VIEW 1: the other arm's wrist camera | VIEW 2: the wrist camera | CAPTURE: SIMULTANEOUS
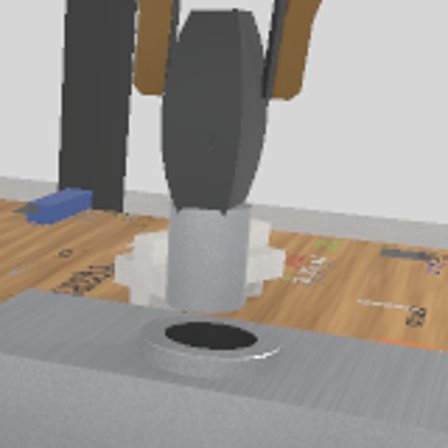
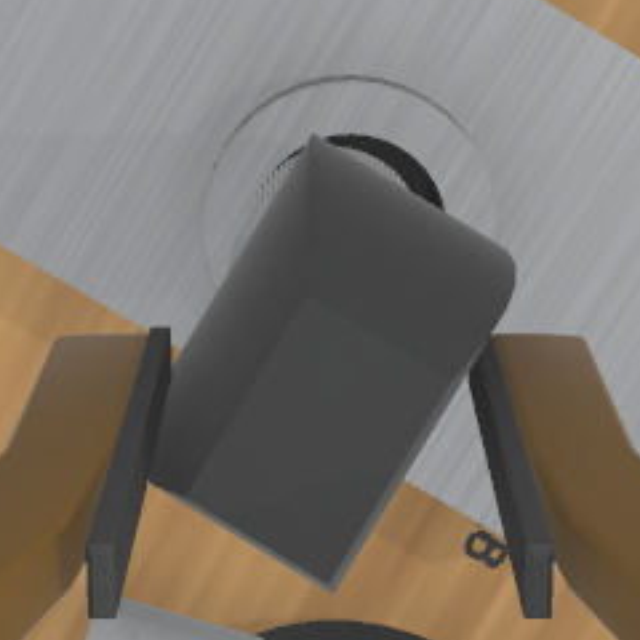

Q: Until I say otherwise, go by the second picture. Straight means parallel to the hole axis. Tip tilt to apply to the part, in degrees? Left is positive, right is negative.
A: +1.5°
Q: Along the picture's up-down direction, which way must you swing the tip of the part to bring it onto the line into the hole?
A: Upward
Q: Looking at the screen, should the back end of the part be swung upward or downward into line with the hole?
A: downward
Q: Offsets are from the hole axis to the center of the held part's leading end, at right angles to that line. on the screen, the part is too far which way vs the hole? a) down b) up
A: b
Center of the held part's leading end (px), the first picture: (204, 304)
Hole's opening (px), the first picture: (210, 335)
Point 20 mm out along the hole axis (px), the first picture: (218, 260)
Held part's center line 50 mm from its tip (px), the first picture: (216, 103)
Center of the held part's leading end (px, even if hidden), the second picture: (334, 231)
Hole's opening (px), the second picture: (350, 229)
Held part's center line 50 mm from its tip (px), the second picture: (324, 349)
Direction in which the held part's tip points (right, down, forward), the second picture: [0.03, -0.01, 1.00]
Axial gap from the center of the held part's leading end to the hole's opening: 8 mm
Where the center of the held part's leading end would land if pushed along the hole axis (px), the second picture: (333, 215)
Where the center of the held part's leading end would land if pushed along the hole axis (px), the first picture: (201, 333)
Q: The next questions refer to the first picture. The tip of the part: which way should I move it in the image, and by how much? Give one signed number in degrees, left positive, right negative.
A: 2.5°
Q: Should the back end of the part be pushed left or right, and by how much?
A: Right, 2.5°
